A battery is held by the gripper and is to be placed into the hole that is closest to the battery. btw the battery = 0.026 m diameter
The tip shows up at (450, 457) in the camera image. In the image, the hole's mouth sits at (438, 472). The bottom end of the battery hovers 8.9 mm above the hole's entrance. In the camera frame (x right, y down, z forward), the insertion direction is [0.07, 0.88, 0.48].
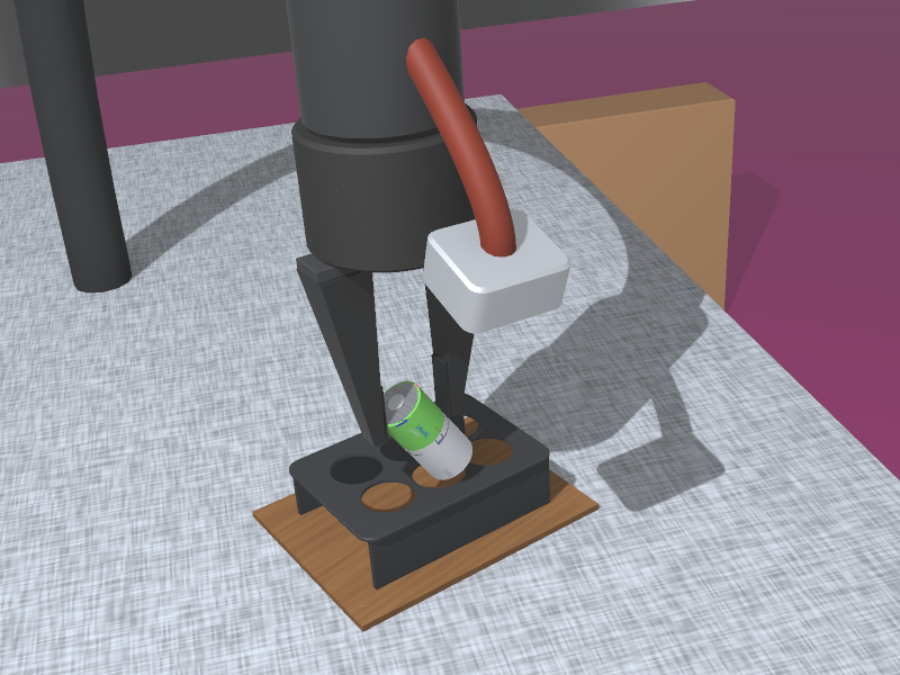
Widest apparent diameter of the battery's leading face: 52 px
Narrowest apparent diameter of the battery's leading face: 35 px
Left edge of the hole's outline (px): (411, 474)
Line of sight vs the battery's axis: 47°
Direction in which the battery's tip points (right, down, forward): [0.51, 0.59, 0.63]
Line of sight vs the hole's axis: 55°
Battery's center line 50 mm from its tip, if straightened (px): (443, 372)
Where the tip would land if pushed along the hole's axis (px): (451, 472)
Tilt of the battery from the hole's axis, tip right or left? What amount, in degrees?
Right, 28°
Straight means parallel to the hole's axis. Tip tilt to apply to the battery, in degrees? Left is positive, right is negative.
+28°
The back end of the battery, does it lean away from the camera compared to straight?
No
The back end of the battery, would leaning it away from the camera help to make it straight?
Yes
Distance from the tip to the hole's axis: 7 mm
